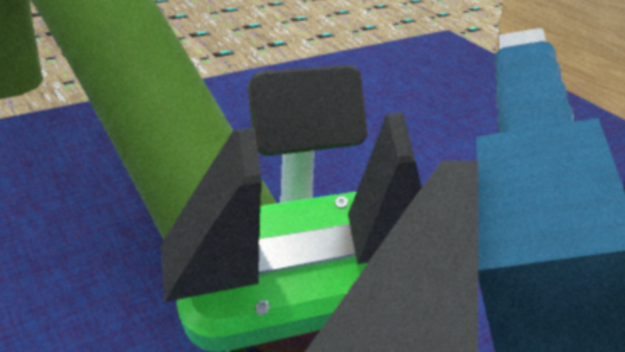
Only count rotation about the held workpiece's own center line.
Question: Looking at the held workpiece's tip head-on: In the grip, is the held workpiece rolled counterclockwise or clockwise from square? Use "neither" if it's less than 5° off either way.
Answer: Clockwise

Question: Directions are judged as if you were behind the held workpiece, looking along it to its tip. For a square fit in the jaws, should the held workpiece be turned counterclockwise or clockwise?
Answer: Clockwise

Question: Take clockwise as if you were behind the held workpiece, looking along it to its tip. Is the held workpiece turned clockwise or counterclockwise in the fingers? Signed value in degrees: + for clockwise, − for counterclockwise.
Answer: -10.0
